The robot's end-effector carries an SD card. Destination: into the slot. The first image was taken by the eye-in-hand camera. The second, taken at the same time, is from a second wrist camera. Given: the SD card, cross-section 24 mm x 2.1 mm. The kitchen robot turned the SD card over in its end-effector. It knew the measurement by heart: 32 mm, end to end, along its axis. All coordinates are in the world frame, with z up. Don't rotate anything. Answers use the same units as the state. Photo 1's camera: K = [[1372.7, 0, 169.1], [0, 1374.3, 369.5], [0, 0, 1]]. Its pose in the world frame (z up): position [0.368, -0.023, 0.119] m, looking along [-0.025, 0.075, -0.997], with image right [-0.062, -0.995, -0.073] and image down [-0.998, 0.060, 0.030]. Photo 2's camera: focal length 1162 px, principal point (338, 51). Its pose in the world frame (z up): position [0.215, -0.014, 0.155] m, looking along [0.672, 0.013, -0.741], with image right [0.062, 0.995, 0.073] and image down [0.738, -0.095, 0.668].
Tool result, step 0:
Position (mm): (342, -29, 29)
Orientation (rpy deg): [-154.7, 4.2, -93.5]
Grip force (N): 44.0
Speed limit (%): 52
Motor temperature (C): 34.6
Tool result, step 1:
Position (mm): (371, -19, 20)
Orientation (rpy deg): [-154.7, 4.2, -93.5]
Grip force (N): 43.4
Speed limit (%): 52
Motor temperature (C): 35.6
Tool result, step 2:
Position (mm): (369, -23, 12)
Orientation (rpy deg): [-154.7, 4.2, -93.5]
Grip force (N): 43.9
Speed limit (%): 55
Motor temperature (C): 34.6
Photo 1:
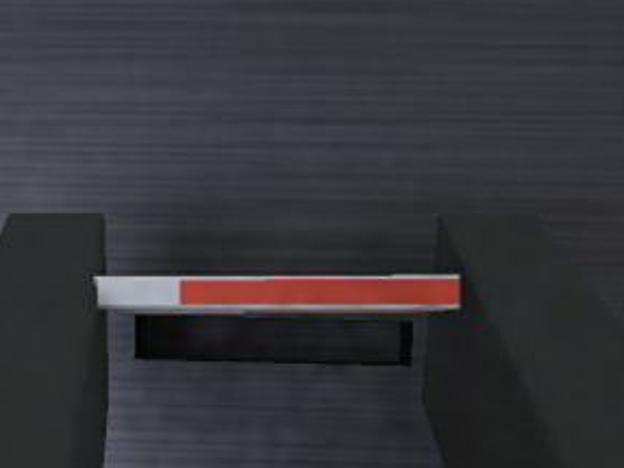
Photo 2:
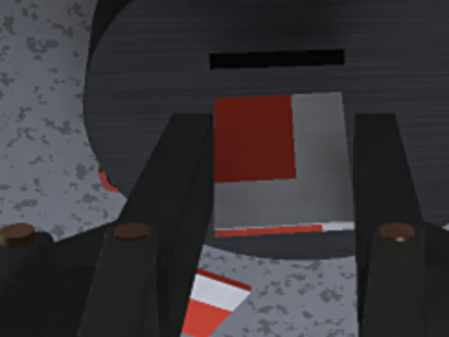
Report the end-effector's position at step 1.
(371, -19, 20)

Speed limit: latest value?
55%

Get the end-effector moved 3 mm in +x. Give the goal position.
(372, -23, 12)
